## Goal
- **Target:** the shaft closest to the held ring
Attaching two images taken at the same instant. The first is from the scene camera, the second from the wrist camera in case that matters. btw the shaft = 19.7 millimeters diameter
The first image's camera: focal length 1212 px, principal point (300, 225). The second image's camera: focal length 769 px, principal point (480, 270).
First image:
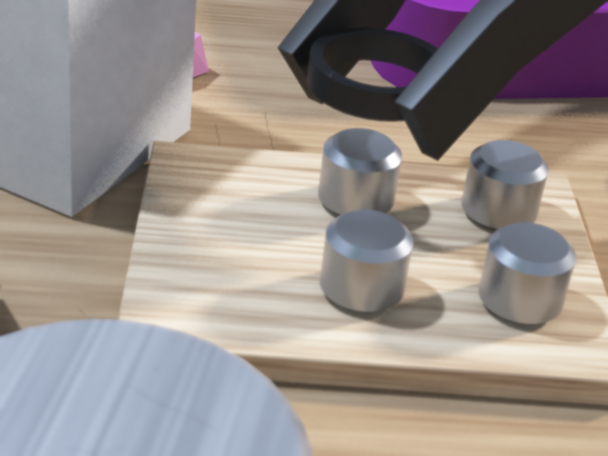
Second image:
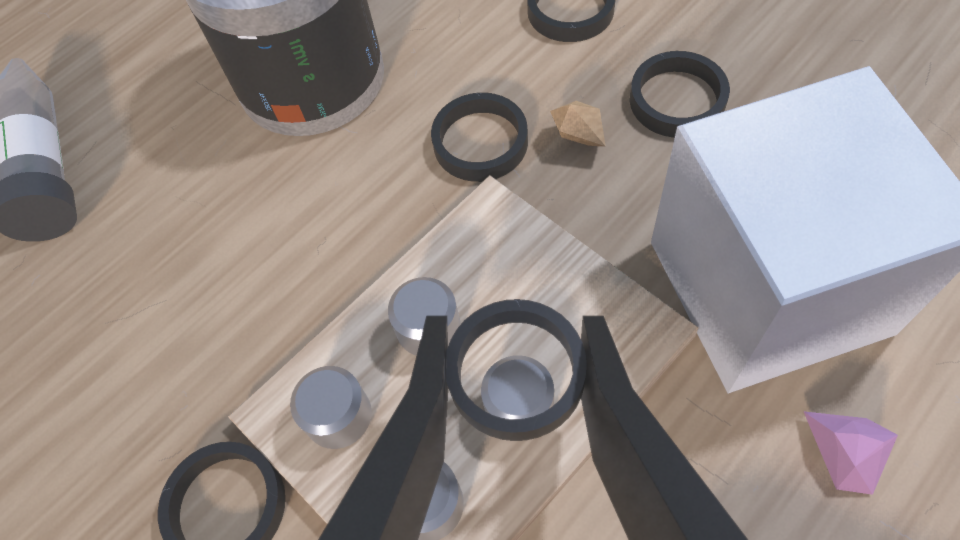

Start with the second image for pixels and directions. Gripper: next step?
It's lined up and straight, so slide it straight on.
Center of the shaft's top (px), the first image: (363, 144)
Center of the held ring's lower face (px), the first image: (376, 86)
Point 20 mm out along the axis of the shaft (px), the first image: (374, 72)
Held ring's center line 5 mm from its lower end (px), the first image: (379, 68)
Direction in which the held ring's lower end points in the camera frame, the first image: [-0.10, 0.82, 0.57]
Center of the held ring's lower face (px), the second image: (516, 373)
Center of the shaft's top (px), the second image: (517, 387)
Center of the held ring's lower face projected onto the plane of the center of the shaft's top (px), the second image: (518, 394)
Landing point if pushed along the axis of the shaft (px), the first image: (368, 141)
